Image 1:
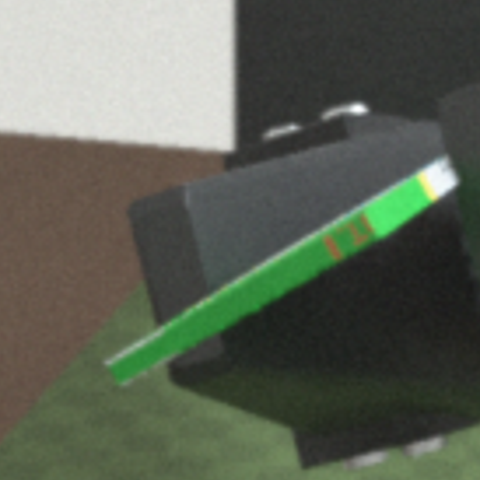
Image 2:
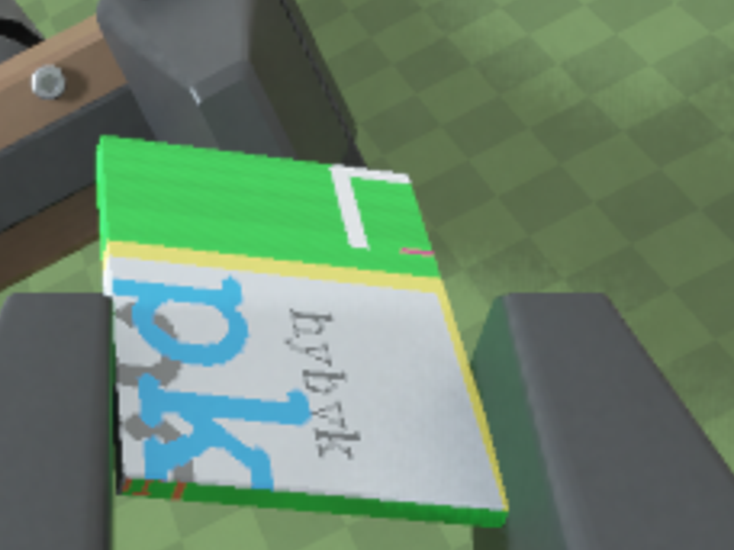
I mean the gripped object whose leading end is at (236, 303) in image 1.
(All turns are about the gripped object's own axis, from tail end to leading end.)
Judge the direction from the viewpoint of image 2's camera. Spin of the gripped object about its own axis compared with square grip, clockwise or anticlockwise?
Clockwise
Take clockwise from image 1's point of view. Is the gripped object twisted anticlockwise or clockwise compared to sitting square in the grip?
Anticlockwise
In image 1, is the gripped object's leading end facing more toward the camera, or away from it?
Toward
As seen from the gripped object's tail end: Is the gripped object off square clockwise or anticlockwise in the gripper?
Clockwise
